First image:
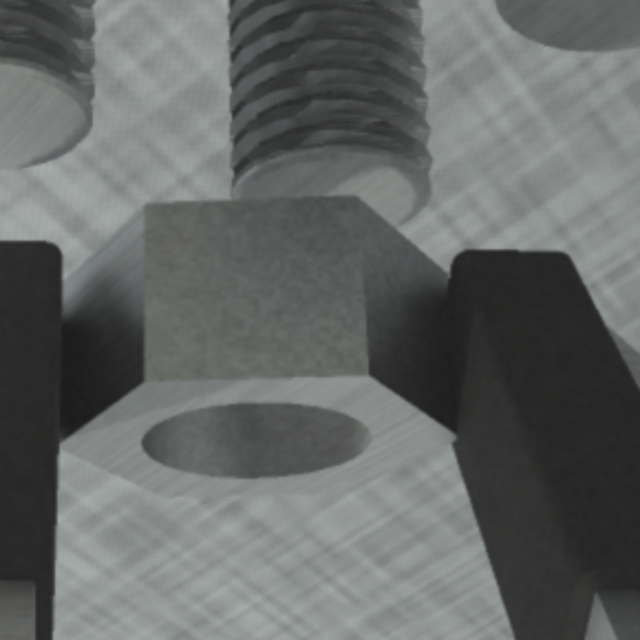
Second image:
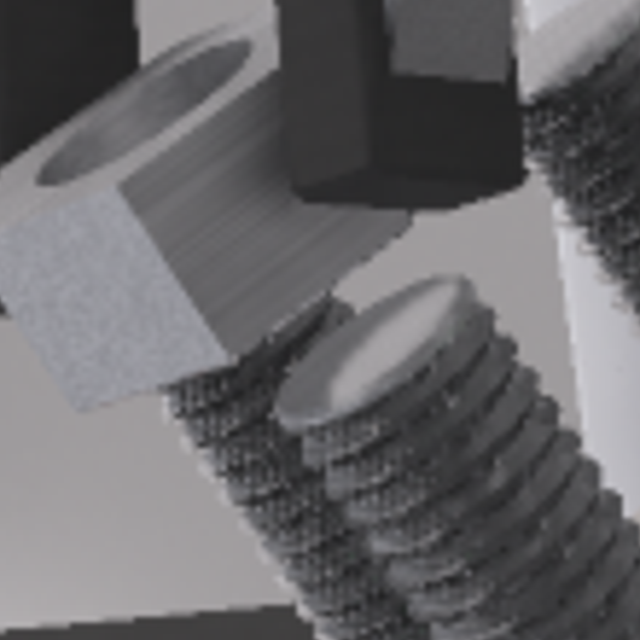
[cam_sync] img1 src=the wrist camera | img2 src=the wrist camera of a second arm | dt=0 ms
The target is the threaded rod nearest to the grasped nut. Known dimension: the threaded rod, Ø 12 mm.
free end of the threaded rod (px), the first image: (331,203)
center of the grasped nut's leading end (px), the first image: (250,274)
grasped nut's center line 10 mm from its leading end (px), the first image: (255,439)
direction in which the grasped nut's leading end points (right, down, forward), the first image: [0.01, -0.94, 0.35]
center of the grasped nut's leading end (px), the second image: (256,282)
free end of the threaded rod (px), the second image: (369,343)
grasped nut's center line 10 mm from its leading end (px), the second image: (147,115)
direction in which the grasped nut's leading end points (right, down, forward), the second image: [0.53, 0.83, 0.18]
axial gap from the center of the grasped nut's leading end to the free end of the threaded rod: 5 mm
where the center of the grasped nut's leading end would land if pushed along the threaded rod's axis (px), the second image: (308,358)
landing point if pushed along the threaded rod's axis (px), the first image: (249,200)
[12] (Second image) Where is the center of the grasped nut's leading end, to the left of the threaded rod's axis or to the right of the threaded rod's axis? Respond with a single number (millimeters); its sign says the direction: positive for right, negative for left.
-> -3
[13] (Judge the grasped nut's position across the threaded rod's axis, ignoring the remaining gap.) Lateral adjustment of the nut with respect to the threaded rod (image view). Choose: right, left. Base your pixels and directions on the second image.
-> Right
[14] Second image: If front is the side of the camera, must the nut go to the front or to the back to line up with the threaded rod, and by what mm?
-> To the front, 4 mm.
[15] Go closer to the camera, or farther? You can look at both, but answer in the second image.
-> Closer.
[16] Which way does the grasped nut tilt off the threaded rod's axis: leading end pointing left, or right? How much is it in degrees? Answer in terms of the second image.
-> left, 1°
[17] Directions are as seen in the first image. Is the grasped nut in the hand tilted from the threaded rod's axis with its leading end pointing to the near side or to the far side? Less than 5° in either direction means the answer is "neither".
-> neither
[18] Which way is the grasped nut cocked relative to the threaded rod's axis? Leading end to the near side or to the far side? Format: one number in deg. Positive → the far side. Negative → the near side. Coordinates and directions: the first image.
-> 1
